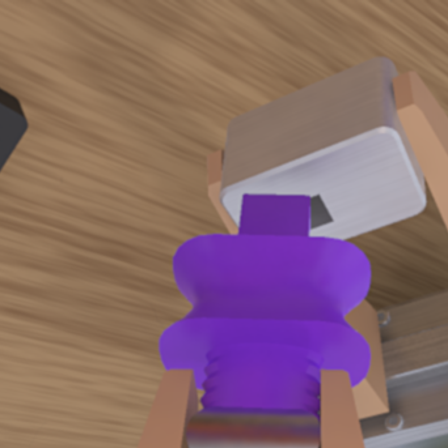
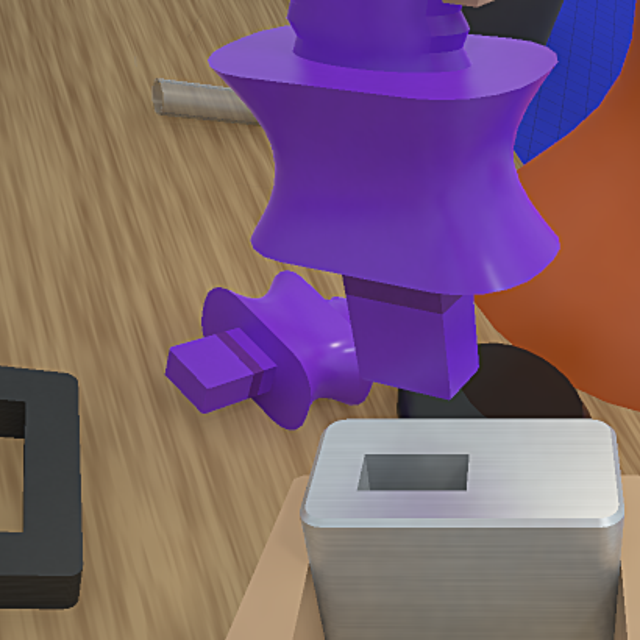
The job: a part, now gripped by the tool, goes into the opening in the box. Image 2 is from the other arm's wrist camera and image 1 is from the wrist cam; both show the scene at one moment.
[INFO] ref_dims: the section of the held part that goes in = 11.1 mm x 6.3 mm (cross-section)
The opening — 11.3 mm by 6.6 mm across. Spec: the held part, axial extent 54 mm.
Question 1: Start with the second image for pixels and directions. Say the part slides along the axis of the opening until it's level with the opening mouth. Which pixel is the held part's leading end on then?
(424, 427)

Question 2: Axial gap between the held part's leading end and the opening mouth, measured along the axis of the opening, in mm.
7 mm

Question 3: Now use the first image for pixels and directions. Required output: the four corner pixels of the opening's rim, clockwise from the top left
(261, 215), (319, 194), (334, 221), (277, 241)

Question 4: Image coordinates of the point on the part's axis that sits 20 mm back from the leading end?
(269, 299)

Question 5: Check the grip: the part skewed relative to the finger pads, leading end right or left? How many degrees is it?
2 degrees right

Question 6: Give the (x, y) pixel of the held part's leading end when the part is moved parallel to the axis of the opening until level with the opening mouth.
(278, 182)

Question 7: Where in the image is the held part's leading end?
(277, 208)

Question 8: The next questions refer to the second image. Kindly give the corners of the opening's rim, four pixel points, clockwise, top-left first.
(364, 454), (469, 454), (466, 490), (356, 490)

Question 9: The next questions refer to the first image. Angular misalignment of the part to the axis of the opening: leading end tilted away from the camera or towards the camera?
towards

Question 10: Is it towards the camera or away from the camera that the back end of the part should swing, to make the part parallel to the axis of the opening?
towards

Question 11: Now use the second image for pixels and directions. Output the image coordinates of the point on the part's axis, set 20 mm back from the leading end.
(396, 190)

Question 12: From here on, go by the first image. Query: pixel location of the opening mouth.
(297, 218)

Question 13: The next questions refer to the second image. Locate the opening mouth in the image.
(414, 472)

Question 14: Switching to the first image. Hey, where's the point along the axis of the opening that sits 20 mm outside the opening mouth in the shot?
(294, 300)

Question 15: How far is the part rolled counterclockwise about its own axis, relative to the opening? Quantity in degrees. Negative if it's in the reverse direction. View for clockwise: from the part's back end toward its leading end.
-25

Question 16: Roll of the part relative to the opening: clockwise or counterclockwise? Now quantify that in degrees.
25 degrees clockwise

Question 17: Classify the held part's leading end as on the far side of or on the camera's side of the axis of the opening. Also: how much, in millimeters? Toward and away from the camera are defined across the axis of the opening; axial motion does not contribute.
8 mm to the camera's side

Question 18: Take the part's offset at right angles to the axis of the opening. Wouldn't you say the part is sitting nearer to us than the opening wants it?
Yes

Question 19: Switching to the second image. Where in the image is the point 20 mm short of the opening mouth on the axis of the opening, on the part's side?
(397, 296)

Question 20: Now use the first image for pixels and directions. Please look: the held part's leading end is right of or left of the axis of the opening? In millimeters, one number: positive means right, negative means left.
-4

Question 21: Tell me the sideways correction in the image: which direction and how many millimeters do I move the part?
Right, 4 mm

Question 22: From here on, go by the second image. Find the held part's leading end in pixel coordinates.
(420, 375)

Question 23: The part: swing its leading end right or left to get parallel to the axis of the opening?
left
